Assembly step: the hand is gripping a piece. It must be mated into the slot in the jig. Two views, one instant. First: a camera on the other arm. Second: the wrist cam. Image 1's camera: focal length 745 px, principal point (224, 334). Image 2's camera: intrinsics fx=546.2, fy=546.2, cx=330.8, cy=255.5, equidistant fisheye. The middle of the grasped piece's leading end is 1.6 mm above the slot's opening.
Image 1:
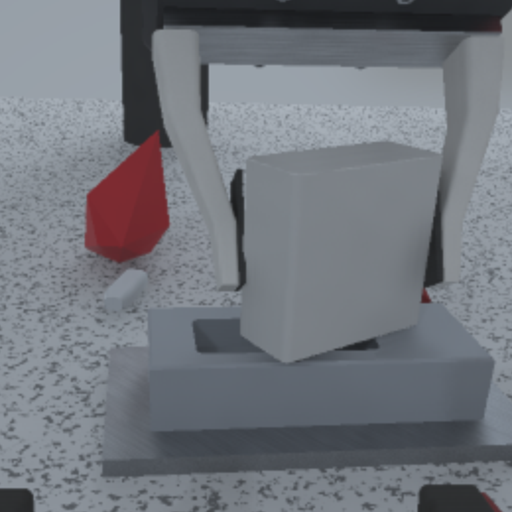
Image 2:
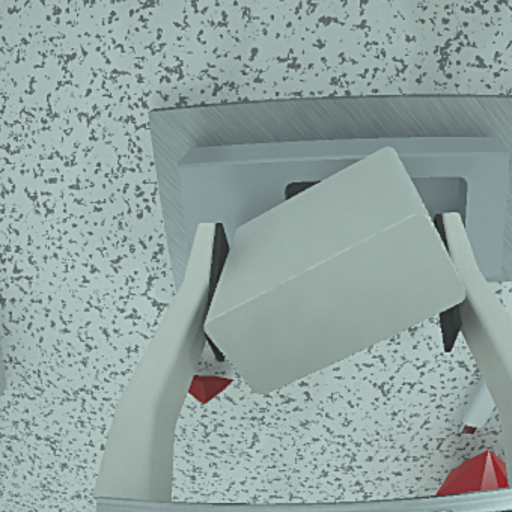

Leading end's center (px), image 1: (330, 328)
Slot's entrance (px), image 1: (283, 333)
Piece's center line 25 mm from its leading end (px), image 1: (338, 250)
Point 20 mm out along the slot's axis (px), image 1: (287, 271)
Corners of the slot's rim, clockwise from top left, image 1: (191, 319), (359, 316), (382, 349), (196, 354)
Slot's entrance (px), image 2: (377, 217)
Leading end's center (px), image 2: (329, 219)
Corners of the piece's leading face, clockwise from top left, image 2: (232, 230), (391, 143), (427, 210), (273, 289)
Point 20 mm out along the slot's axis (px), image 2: (385, 245)
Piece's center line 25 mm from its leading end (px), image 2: (331, 256)
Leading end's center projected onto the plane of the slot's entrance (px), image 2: (329, 217)
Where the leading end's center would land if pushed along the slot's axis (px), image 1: (330, 333)
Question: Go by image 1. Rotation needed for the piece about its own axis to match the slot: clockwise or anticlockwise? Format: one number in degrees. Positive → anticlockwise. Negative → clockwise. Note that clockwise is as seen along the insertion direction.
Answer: -27
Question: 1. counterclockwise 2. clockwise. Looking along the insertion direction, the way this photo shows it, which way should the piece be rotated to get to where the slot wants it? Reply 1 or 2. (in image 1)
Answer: 2
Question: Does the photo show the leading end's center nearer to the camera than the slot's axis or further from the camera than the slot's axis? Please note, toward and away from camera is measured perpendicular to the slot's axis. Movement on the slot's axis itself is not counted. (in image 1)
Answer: Further
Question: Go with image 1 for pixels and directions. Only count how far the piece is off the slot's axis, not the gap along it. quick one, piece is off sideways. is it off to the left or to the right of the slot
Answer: to the right
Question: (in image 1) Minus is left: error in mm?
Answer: 14.1 mm
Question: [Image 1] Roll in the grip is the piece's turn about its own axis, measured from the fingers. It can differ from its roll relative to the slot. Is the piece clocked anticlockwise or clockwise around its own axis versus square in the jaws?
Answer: Anticlockwise
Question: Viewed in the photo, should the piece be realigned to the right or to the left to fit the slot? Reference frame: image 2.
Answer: Right
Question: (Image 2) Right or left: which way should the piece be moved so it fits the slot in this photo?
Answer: right
